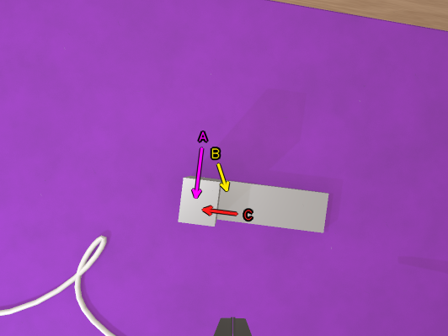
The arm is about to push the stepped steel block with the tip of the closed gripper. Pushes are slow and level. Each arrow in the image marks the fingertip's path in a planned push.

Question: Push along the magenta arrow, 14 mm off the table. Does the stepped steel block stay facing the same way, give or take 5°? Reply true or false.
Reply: false
